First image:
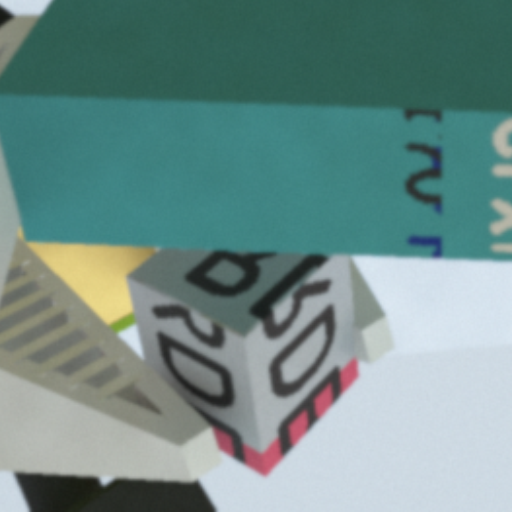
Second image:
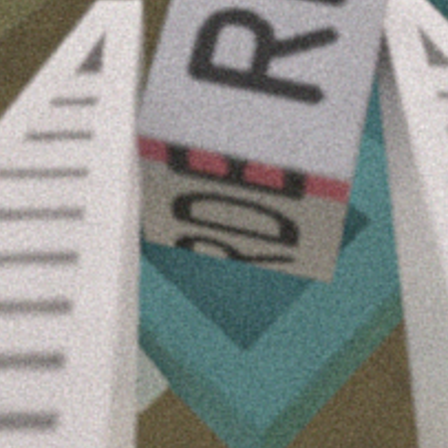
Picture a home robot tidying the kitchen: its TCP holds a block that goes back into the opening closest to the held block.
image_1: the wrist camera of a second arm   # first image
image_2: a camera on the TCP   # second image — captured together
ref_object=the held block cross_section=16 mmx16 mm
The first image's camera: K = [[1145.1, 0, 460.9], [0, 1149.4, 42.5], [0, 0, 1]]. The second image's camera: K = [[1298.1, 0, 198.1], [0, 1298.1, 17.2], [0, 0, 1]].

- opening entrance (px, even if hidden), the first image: (219, 158)
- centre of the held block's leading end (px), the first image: (238, 257)
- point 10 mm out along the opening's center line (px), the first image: (229, 238)
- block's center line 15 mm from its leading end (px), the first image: (253, 361)
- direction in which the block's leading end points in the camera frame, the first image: [-0.01, -0.85, -0.52]
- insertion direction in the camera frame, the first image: [0.01, -0.84, -0.54]
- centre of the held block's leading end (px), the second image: (258, 177)
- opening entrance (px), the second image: (240, 223)
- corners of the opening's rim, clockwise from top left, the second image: (110, 225), (236, 105), (371, 220), (245, 353)
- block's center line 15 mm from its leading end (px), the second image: (262, 95)
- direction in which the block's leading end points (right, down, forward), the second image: [0.02, 0.53, 0.85]
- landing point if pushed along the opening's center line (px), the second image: (255, 236)
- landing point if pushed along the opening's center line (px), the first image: (223, 146)
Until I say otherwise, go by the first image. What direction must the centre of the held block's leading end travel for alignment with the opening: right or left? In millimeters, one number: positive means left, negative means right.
+0.6
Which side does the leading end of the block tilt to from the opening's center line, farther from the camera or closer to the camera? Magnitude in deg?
2° farther
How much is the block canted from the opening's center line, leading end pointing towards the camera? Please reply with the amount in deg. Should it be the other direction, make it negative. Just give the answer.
-2
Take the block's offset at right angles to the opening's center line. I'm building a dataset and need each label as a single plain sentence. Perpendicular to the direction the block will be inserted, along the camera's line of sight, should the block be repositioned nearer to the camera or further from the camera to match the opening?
It should be repositioned nearer to the camera.
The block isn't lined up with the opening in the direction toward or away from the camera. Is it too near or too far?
Too far
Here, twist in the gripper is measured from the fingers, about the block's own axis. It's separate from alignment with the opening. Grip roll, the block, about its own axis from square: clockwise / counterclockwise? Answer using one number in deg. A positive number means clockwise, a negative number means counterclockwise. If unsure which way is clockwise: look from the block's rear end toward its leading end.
+15
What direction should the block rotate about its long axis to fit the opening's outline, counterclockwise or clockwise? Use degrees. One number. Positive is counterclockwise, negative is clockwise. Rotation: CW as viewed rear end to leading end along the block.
-30
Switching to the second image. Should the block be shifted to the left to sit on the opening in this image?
Yes
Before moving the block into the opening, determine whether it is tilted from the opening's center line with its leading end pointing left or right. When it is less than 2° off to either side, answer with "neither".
neither
